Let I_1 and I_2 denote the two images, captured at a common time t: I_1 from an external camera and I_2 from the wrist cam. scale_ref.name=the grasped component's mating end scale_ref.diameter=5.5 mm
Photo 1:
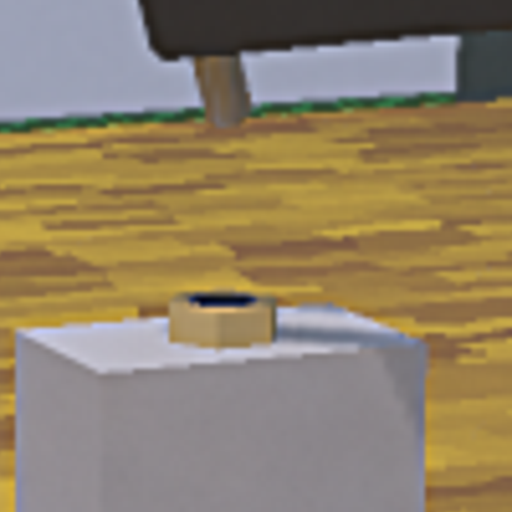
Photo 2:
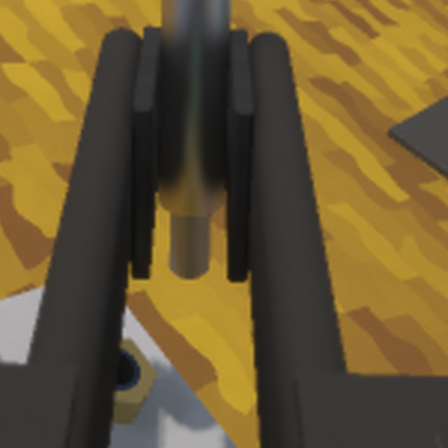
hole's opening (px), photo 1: (222, 300)
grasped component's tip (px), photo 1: (230, 120)
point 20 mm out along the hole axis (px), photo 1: (223, 126)
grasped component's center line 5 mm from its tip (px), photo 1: (221, 80)
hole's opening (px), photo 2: (114, 367)
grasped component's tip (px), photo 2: (189, 271)
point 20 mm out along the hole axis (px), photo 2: (157, 264)
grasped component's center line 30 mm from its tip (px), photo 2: (194, 66)
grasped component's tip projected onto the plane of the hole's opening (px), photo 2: (144, 373)
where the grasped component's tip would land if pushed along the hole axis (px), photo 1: (229, 292)

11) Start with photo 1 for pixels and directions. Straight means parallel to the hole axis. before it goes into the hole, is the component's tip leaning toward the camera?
no

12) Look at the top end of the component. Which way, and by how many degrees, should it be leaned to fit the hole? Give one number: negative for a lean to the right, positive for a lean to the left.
-12°

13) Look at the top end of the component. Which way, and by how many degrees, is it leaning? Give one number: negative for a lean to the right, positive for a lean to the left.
+12°

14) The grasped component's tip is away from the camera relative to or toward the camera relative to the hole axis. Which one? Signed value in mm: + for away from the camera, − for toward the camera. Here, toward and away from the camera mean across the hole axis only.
4.5

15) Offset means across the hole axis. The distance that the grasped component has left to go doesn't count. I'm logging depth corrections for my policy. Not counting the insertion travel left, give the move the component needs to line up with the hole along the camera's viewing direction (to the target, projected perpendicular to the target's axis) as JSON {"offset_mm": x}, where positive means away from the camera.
{"offset_mm": -4.5}

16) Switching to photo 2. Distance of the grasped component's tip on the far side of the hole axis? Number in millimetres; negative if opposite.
1.5
